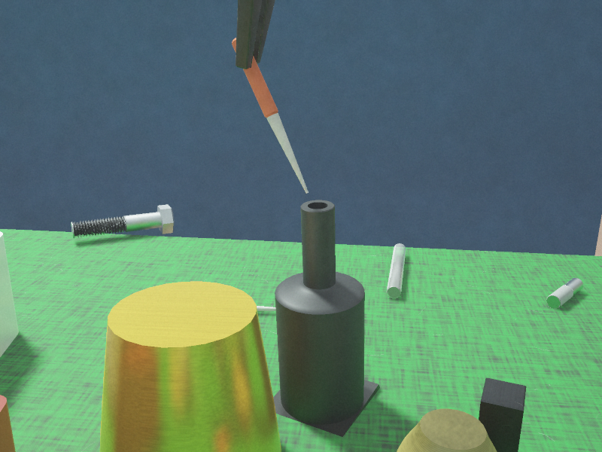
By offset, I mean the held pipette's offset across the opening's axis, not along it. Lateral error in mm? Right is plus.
-4.7 mm
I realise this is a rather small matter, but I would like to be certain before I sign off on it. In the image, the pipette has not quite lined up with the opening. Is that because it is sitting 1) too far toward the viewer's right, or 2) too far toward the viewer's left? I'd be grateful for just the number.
2
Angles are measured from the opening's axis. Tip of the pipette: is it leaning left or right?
Right.
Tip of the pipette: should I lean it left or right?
Left.
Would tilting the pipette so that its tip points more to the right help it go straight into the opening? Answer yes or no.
no
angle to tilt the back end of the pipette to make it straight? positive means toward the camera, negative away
+19°
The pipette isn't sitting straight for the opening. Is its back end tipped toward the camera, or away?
Away
